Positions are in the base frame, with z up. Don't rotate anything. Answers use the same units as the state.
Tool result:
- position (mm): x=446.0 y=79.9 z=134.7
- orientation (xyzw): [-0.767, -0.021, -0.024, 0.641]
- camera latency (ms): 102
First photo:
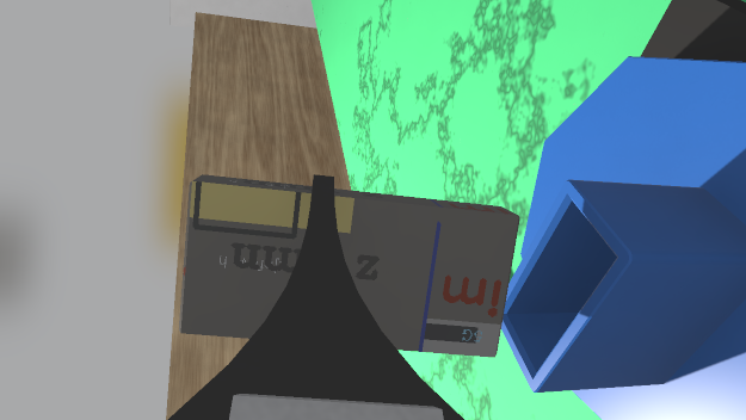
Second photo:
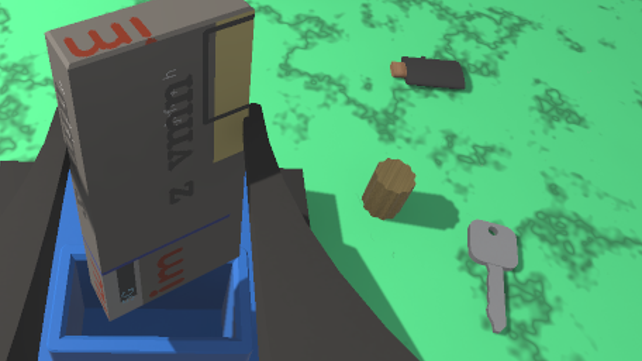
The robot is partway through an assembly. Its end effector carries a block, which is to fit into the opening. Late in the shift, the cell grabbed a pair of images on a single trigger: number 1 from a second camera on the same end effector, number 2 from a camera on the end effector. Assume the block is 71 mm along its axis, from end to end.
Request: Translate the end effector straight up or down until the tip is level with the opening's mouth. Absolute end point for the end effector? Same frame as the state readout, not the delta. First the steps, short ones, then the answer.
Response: Now at x=446.0 y=79.9 z=134.7
Move by x=0.0 y=0.0 z=-14.6
x: 446.0 + 0.0 = 446.0
y: 79.9 + 0.0 = 79.9
z: 134.7 - 14.6 = 120.1
So: x=446.0 y=79.9 z=120.1
